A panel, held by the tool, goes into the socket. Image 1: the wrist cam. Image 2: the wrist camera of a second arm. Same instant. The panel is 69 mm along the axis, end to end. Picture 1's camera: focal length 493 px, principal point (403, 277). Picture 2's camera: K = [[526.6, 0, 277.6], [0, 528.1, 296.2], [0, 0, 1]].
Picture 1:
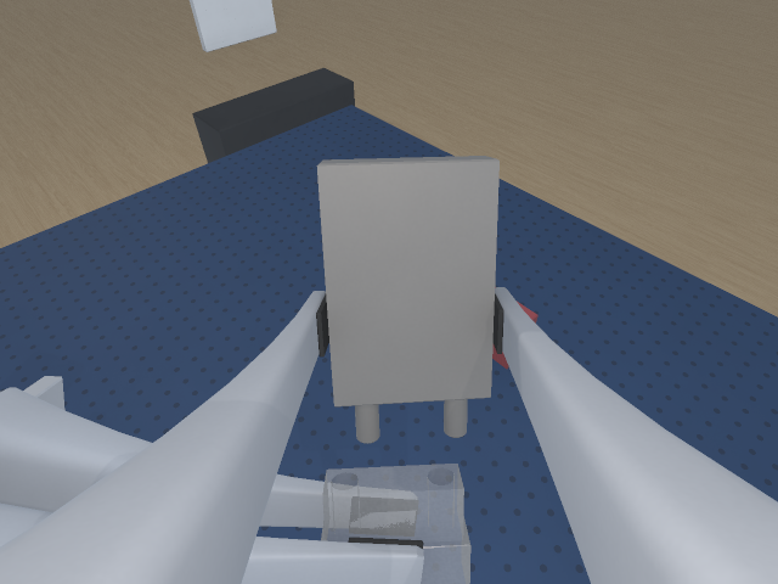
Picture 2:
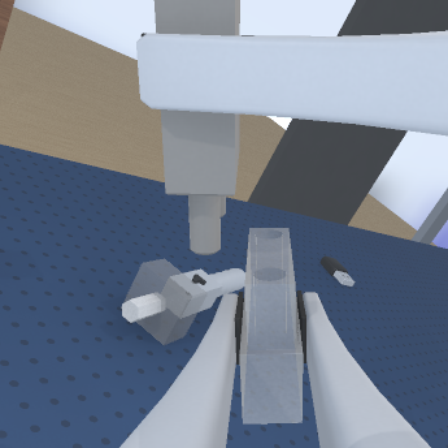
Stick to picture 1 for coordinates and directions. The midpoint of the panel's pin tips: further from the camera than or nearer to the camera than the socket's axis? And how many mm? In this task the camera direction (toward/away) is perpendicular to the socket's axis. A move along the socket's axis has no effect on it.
13.1 mm further

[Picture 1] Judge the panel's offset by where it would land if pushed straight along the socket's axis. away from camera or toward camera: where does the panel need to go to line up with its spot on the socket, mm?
toward camera, 13.1 mm

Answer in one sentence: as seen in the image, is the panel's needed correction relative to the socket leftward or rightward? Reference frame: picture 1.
Its needed correction is leftward.

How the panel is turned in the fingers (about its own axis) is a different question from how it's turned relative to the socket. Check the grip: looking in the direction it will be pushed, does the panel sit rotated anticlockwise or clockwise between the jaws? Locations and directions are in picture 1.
It sits rotated anticlockwise between the jaws.

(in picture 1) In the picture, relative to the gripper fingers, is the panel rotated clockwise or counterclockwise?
It's rotated counterclockwise.

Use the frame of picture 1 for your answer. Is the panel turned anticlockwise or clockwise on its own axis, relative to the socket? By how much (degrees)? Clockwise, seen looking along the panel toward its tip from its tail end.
1° anticlockwise

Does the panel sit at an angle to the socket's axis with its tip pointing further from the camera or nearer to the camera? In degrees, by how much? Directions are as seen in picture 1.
3° further

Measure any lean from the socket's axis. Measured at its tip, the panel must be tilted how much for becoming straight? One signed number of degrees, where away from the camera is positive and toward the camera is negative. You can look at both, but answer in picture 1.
-3°
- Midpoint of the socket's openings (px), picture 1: (393, 478)
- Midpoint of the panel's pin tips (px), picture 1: (412, 435)
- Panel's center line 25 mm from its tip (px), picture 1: (410, 346)
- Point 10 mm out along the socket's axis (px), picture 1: (392, 441)
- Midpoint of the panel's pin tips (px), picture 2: (209, 231)
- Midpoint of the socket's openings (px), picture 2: (269, 252)
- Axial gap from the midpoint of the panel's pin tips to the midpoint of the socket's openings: 3.0 mm
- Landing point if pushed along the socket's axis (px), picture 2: (210, 244)
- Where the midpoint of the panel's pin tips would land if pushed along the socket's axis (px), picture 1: (412, 445)

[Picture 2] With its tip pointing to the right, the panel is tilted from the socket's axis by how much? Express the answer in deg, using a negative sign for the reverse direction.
-3

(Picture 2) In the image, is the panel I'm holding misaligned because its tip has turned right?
No
